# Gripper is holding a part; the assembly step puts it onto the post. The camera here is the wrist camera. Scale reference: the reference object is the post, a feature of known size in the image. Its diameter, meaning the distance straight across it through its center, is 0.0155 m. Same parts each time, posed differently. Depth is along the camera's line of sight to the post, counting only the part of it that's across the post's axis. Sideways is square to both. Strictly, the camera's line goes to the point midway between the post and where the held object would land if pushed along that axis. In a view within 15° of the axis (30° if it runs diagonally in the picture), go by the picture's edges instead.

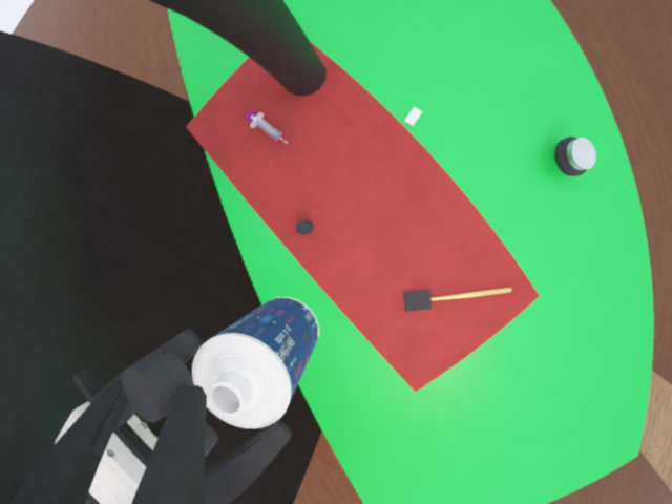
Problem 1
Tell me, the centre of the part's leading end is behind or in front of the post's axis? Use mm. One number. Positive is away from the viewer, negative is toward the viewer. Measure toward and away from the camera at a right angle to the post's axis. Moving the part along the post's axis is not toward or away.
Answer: 10
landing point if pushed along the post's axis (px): [178, 375]

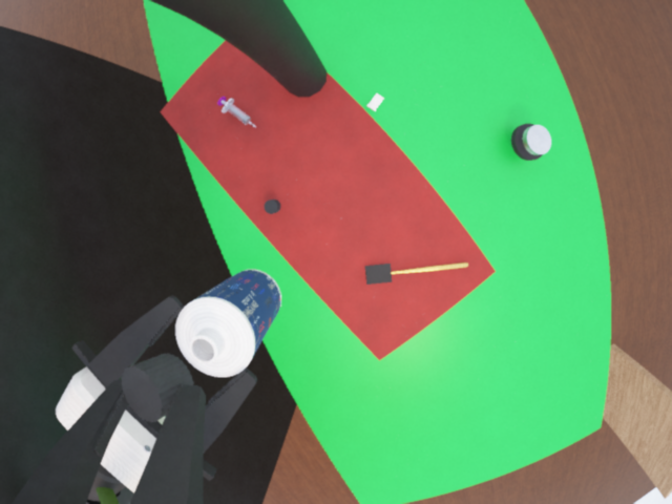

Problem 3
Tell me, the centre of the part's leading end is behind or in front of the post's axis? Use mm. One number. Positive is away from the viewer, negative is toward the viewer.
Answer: -1
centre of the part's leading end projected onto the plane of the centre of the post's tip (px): [203, 347]

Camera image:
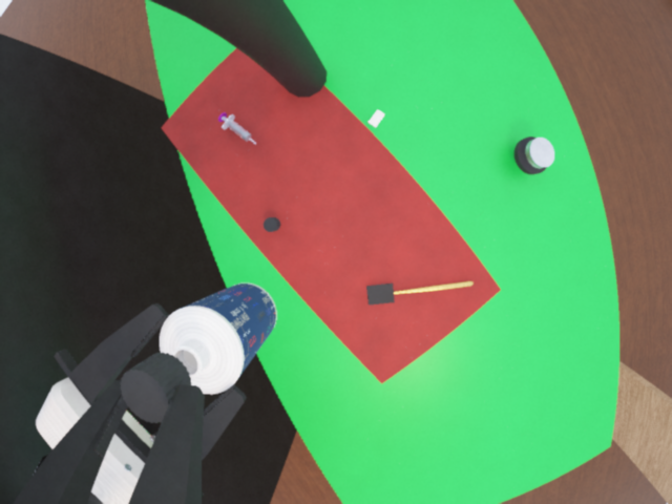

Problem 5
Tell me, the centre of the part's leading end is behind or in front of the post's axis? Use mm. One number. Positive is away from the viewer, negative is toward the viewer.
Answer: 0
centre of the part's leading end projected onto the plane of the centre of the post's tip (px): [185, 362]

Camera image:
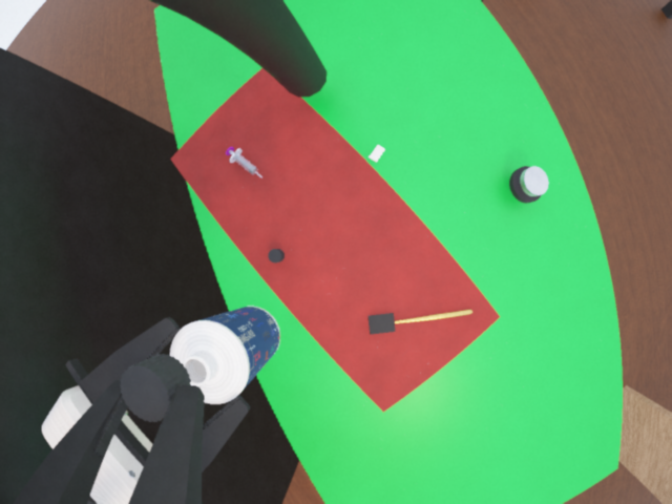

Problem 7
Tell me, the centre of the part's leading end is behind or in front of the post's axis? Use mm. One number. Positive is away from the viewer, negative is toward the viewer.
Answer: -3
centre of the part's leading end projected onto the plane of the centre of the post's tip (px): [195, 363]

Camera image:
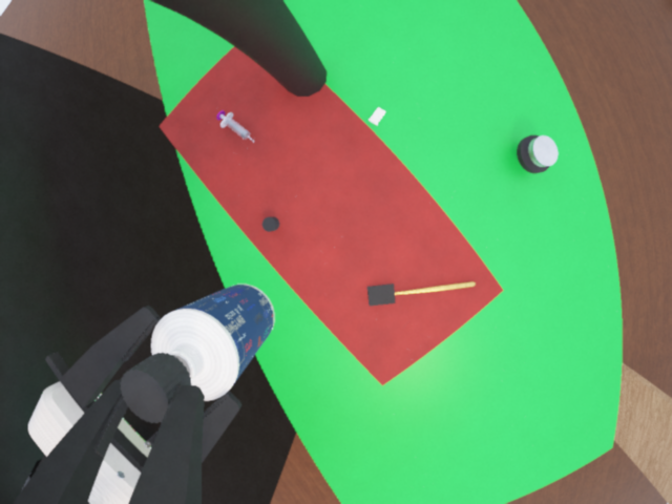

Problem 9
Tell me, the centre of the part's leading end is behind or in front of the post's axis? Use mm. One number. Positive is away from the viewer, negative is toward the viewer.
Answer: 0
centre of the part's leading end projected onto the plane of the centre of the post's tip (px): [177, 369]

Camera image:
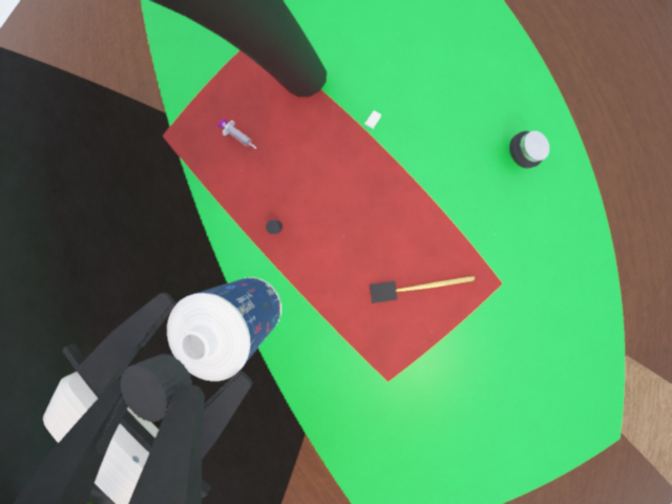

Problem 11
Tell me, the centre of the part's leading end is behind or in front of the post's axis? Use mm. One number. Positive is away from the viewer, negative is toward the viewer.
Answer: 5
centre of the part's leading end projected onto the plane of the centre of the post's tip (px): [192, 361]

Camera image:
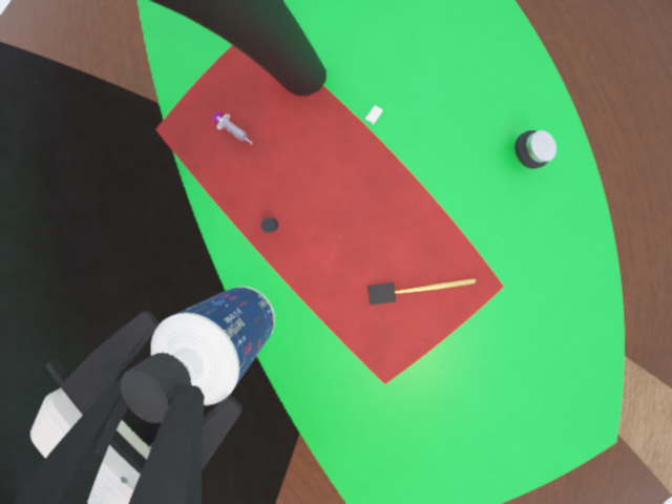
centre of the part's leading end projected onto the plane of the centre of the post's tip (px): [176, 370]

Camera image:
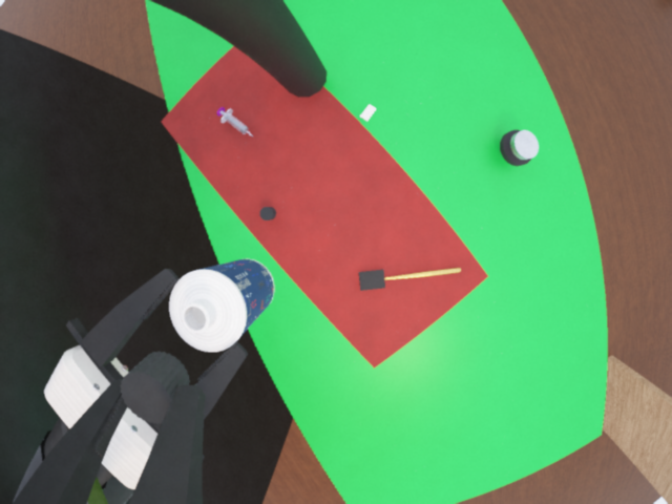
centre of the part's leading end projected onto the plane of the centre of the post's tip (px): [199, 346]
